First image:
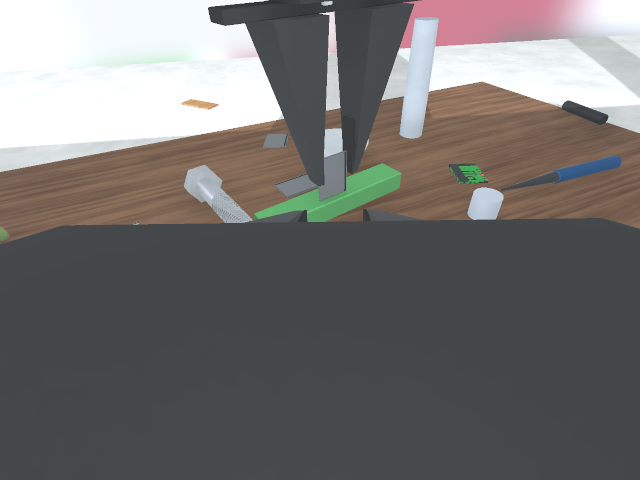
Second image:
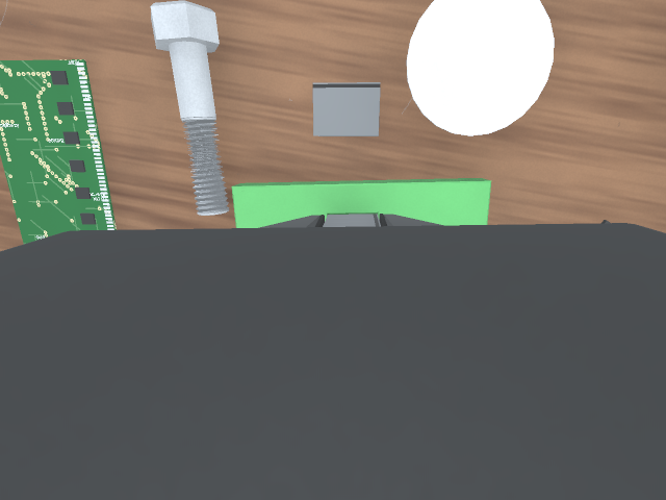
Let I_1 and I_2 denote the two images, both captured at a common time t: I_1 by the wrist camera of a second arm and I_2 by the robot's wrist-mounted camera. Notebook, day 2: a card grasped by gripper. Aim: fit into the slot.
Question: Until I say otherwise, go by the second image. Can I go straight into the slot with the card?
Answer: Yes. It's lined up and straight, so slide it straight in.

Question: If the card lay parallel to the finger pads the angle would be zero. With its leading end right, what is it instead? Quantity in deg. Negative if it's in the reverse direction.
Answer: 0.1
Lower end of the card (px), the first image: (332, 194)
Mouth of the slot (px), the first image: (332, 195)
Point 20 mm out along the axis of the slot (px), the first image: (332, 171)
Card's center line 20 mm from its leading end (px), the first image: (332, 171)
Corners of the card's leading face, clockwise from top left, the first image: (319, 199), (344, 189), (346, 190), (320, 200)
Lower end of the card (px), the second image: (352, 216)
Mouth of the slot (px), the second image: (352, 215)
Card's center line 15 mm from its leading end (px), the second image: (352, 223)
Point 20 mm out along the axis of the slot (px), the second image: (351, 225)
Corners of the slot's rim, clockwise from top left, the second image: (327, 213), (378, 212), (377, 218), (327, 218)
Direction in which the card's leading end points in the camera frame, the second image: [0.06, -0.28, 0.96]
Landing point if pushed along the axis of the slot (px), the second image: (352, 216)
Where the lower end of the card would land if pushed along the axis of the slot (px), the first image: (332, 195)
